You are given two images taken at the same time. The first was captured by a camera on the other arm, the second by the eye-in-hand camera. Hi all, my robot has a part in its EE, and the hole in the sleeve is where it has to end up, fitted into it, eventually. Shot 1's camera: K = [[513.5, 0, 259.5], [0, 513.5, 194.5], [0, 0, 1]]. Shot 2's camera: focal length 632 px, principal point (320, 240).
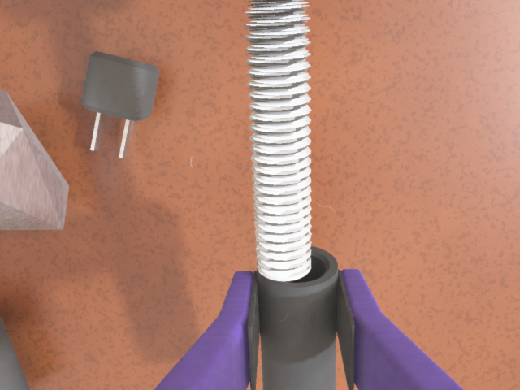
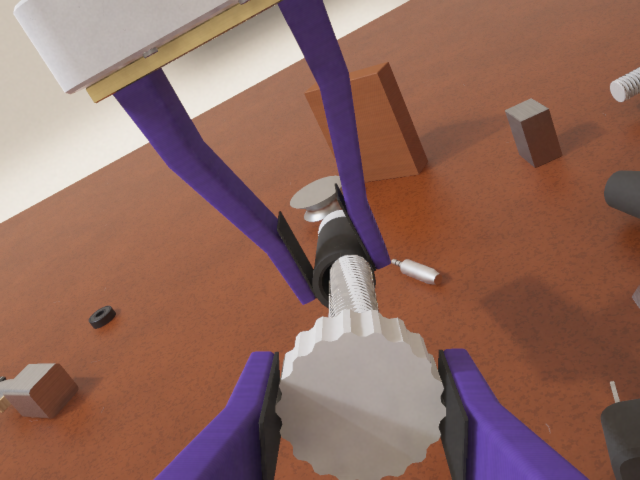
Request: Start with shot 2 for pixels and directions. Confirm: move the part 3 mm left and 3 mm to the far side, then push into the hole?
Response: Yes. It's already straight, so go ahead.
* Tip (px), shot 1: (284, 267)
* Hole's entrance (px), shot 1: (297, 264)
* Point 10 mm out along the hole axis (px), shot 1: (296, 234)
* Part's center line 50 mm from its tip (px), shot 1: (279, 94)
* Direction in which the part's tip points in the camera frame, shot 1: [0.04, 0.92, 0.39]
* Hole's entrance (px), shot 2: (344, 282)
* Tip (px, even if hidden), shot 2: (350, 274)
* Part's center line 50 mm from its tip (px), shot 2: (354, 328)
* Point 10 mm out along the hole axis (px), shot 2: (344, 292)
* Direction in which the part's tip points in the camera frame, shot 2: [0.02, -0.27, 0.96]
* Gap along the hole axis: 0 mm
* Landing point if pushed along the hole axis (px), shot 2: (350, 274)
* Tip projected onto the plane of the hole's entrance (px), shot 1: (284, 268)
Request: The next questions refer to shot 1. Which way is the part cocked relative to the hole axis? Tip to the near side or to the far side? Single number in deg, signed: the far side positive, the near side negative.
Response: -1
